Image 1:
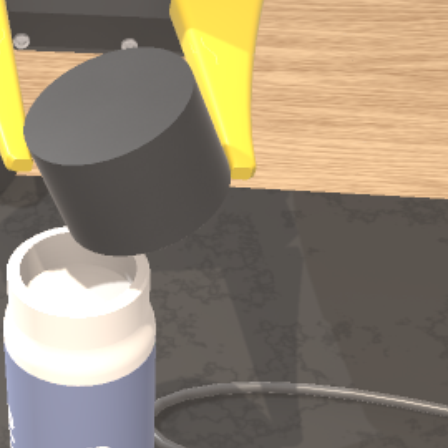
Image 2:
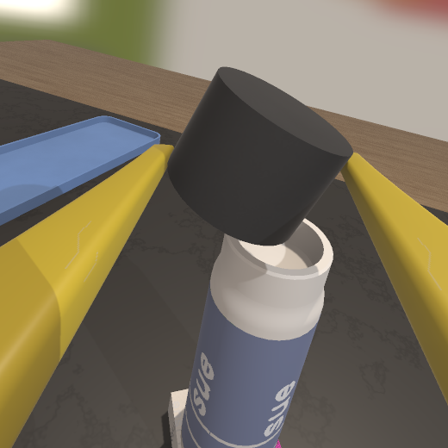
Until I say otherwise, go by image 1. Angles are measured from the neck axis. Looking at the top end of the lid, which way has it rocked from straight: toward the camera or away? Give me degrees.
Toward the camera, 3°
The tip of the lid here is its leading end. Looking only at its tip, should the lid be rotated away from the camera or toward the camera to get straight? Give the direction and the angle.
Toward the camera, 3°
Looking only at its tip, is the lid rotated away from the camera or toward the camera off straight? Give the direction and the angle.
Away from the camera, 3°
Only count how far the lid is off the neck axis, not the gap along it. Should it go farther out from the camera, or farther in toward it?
Farther in toward the camera, 8.5 mm.
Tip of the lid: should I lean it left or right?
Left.
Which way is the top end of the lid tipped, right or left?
It's tipped left.
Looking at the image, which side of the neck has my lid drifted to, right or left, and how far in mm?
Right, 18.4 mm
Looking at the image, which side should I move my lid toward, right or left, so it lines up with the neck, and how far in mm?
Left, 18.4 mm
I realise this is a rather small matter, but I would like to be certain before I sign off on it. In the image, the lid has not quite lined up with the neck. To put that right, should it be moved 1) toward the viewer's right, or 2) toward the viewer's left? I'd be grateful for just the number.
2
